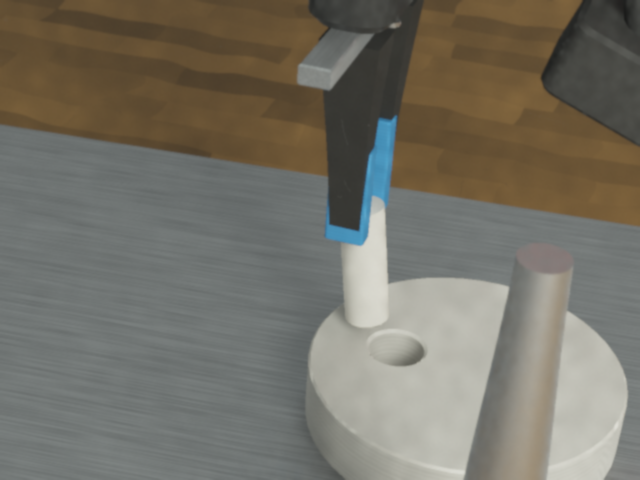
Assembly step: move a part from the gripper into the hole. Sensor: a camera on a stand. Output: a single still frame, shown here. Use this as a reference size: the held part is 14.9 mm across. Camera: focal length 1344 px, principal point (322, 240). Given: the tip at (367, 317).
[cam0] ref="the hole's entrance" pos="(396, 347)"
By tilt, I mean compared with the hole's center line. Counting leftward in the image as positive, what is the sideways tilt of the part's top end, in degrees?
7°
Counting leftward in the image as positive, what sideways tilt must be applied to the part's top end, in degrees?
-7°
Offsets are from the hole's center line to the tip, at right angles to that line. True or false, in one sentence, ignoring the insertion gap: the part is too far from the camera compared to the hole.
True, it is too far from the camera.
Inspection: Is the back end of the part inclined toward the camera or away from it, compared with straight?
The back end is inclined 2° away from the camera.
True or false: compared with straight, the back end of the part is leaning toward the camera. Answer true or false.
false
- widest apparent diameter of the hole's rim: 56 px
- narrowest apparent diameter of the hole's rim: 33 px
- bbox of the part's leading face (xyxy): [347, 306, 386, 328]
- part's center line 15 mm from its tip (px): (365, 280)
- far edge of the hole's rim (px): (398, 331)
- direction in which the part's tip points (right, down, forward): [0.06, 0.87, 0.49]
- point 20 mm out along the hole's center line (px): (402, 298)
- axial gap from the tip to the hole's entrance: 3 mm
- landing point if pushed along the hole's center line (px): (366, 324)
